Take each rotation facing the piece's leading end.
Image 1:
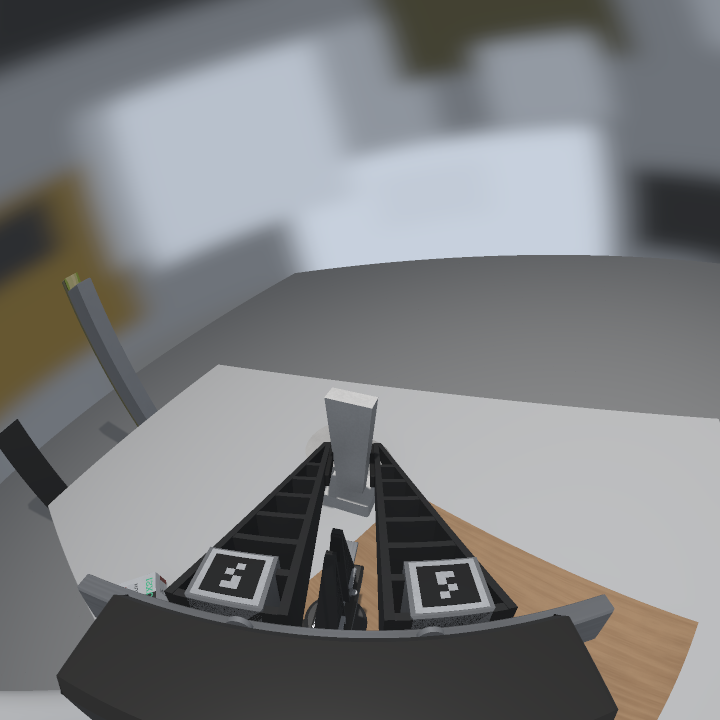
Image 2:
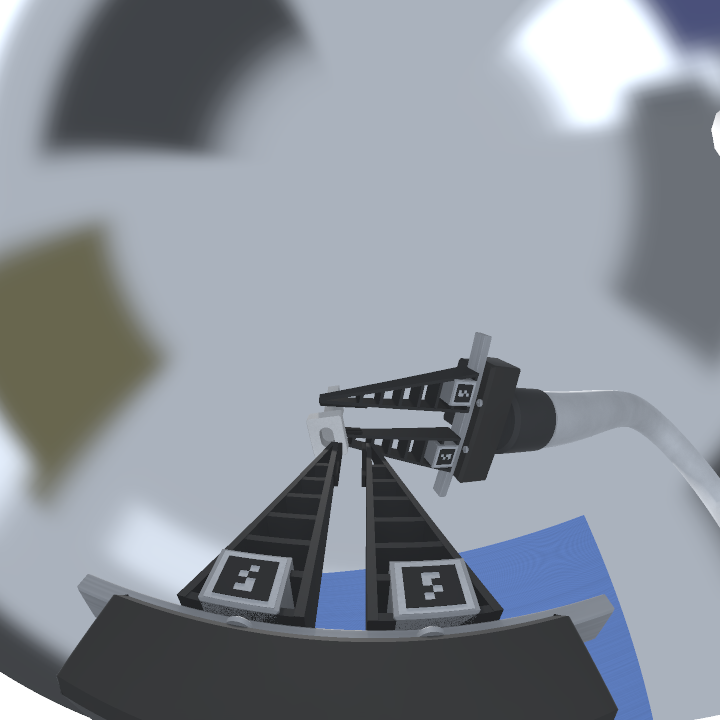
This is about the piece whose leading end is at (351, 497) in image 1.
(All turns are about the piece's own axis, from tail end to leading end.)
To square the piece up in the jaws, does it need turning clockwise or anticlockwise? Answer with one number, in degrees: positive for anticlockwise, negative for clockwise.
-19
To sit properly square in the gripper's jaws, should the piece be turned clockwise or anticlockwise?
clockwise
